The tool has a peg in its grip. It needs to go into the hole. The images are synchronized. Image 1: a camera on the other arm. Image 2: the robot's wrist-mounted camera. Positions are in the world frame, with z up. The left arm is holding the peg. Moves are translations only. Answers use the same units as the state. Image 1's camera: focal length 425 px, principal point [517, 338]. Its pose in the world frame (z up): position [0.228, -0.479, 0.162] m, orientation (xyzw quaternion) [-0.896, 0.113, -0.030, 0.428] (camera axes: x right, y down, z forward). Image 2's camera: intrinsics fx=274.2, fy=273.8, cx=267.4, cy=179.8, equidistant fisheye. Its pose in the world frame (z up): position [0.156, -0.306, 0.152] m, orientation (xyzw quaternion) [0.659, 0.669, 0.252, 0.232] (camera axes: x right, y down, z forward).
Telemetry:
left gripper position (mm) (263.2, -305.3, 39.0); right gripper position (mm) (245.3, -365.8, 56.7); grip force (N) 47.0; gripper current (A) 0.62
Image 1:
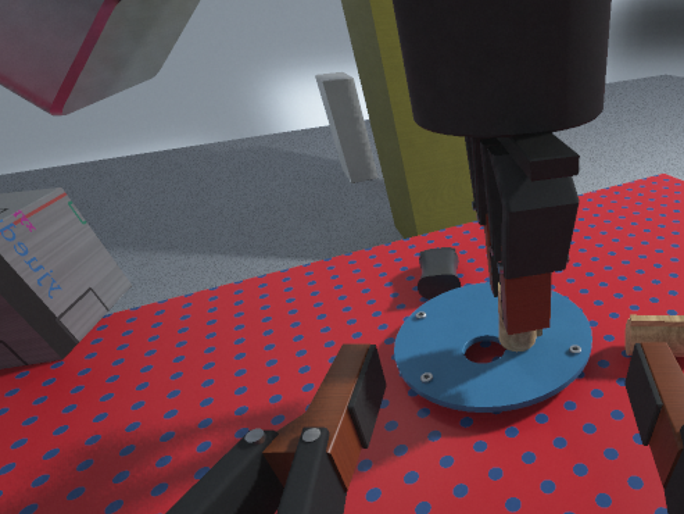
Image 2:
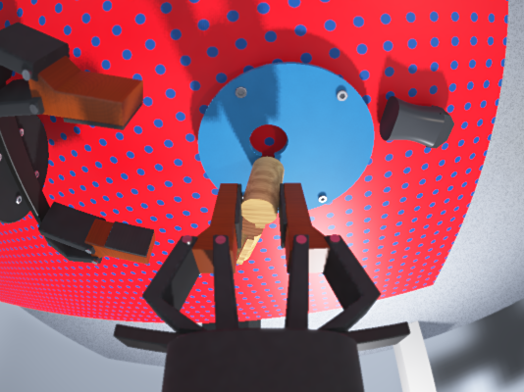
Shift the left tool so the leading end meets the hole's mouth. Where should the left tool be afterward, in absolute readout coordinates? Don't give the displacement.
(244.3, -305.5, 35.7)
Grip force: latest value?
47.0 N
